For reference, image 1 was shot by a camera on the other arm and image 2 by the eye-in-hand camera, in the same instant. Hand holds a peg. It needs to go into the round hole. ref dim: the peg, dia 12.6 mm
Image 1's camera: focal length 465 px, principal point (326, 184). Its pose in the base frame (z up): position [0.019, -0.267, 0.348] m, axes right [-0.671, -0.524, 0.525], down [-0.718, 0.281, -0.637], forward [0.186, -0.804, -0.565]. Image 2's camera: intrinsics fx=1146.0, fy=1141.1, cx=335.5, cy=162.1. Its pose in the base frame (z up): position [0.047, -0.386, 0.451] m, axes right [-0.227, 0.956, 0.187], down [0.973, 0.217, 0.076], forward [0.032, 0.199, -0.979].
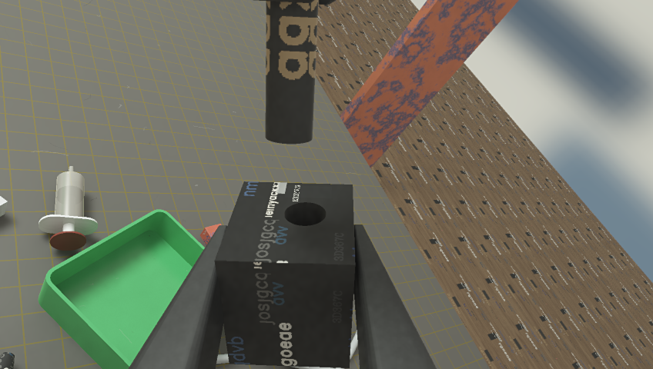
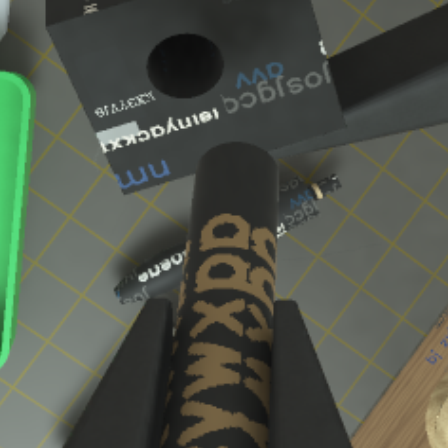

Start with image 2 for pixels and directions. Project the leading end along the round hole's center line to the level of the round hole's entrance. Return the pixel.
(217, 76)
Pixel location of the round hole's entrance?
(185, 66)
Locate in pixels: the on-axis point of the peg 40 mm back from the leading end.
(220, 377)
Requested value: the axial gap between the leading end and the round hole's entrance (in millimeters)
27.4 mm
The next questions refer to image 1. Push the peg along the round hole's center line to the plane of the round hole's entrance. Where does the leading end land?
(291, 221)
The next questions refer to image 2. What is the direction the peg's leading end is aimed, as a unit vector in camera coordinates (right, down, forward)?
[-0.02, -0.62, 0.79]
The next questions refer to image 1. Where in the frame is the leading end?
(288, 137)
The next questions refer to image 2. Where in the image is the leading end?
(237, 175)
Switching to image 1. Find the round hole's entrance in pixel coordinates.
(305, 213)
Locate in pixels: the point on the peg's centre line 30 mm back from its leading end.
(291, 19)
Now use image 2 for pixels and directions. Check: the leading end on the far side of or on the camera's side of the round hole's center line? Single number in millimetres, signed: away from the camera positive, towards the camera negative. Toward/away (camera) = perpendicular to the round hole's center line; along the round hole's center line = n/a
+3.1
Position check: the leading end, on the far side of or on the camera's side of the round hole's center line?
far side
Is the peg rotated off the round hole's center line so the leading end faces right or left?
right
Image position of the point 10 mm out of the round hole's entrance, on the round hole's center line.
(191, 99)
